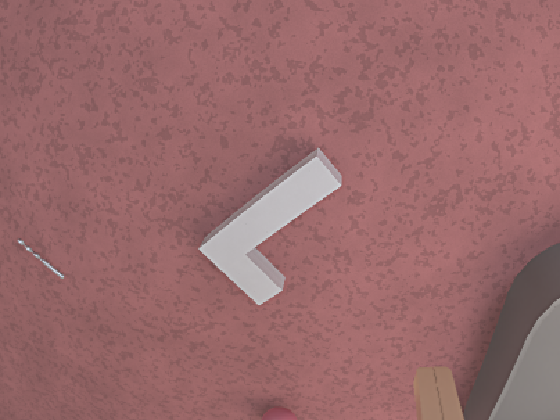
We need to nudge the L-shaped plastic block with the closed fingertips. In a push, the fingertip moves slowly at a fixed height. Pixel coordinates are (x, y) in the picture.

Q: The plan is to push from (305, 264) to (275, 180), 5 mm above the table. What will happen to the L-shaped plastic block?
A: It slides, and turns counterclockwise by about 25° (seen from above).
